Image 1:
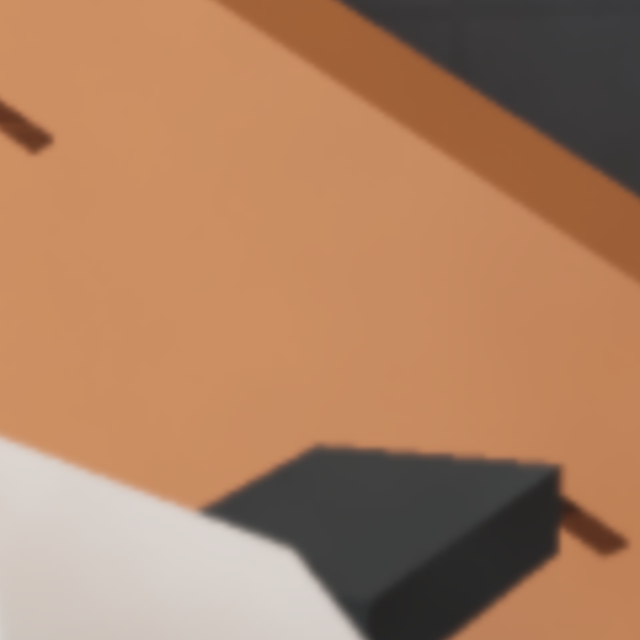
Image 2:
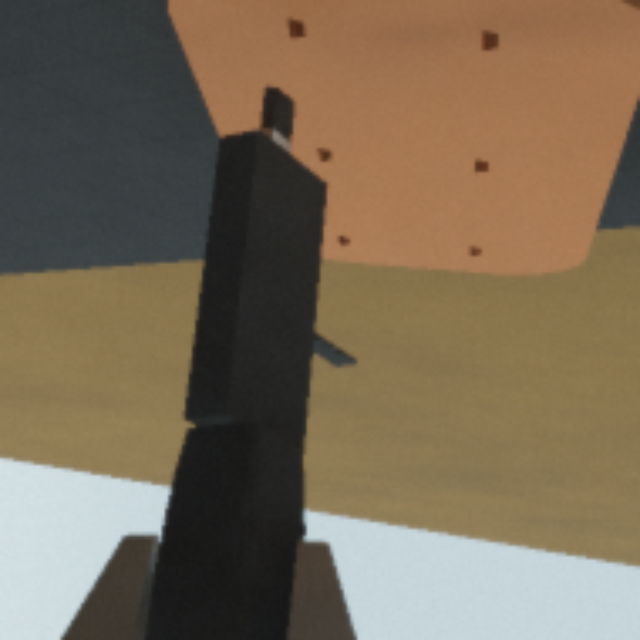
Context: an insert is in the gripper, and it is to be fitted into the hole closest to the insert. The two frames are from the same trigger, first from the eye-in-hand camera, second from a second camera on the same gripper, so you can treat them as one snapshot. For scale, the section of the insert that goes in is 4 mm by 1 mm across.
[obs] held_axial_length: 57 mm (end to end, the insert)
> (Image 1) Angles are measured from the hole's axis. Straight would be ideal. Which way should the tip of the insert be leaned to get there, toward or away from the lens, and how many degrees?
Toward the lens, 5°
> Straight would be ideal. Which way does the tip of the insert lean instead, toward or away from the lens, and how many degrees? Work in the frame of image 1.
Away from the lens, 5°
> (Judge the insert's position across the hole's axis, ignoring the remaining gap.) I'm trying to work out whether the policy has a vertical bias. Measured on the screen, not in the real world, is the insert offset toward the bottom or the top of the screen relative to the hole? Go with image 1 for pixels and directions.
Top
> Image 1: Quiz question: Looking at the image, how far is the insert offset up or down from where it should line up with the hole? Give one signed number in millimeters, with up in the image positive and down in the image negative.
+3.7 mm
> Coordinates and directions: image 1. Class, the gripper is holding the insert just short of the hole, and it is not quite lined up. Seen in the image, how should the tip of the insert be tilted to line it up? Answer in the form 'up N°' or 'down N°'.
down 7°
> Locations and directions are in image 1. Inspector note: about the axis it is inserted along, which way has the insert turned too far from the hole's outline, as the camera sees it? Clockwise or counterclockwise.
counterclockwise
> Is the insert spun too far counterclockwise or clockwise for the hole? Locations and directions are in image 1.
Counterclockwise
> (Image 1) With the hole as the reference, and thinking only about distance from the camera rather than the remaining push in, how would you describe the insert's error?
Further from the camera than the target
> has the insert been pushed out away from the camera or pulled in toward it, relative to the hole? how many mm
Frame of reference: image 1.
pushed out away from the camera, 1.8 mm
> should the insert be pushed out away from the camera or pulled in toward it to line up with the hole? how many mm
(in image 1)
pulled in toward the camera, 1.8 mm
